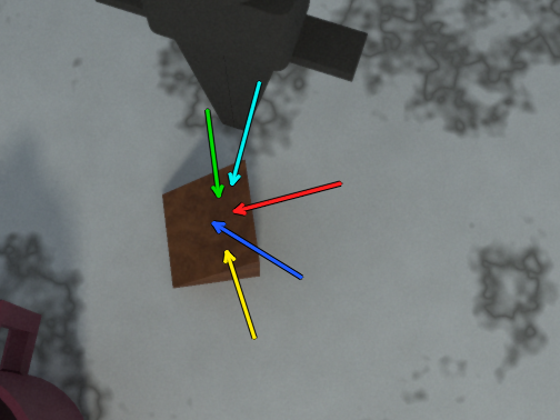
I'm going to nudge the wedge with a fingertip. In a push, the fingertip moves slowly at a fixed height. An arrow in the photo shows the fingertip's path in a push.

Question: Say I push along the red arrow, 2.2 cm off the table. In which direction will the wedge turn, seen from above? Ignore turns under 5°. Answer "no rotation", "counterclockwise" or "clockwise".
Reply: counterclockwise
